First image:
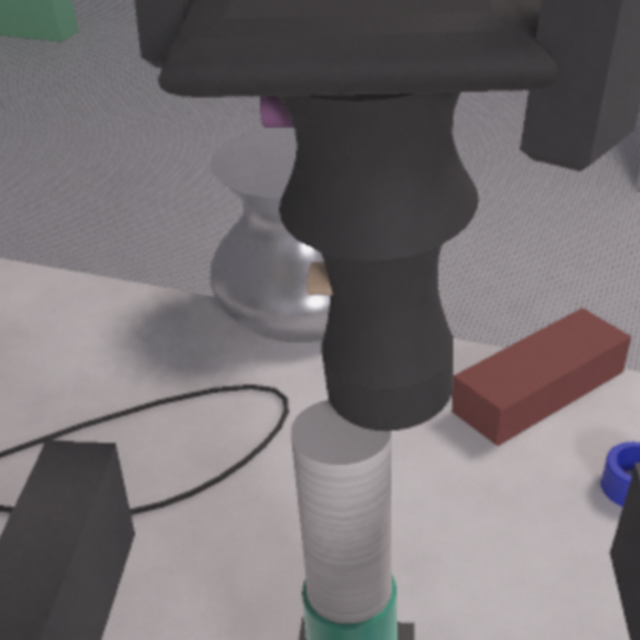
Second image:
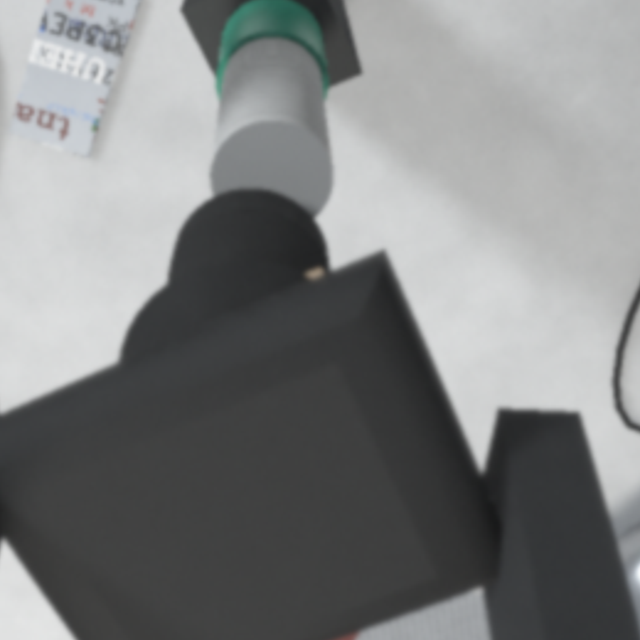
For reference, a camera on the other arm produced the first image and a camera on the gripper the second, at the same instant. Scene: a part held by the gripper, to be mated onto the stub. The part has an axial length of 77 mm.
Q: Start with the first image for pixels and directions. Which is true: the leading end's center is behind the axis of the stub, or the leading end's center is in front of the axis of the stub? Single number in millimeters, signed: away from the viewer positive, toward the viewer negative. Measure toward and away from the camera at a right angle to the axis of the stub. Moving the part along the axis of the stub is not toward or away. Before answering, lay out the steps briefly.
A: The first image: leading end at x=389, y=386, stub at x=341, y=430
The second image: leading end at x=250, y=261, stub at x=271, y=178
Let g be the gap along the axis, d the offset away from the first image's camera, and s the offset to the right in the first image
s ≈ 9.9 mm
In the first image it looks 8.3 mm out along the axis: 0.75 g + 0.66 d - 0.03 s = 8.3
In the second image it looks -3.4 mm across the axis (right is positive): 0.51 d - 0.86 s = -3.4
Solving: g = 2.6 mm, d = 10.0 mm
=> 10.0
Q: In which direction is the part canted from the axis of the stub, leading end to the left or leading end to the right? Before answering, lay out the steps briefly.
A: Leading end at x=389, y=386
50 mm back along its center line: x=375, y=157
If it were straight, that would be at x=389, y=144
The difference has a component of 14.9 px to the left
At about 6.21 px/mm, that's 14.9 / 6.21 = 2.4 mm
Its rear end leans asin(2.4 / 50) = 3° that way, so its leading end points to the right
=> right
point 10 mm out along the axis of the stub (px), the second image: x=271, y=203
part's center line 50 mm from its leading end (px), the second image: x=243, y=407
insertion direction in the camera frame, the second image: [0.02, -0.58, 0.81]
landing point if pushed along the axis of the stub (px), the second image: x=251, y=255
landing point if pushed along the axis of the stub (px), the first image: x=389, y=395
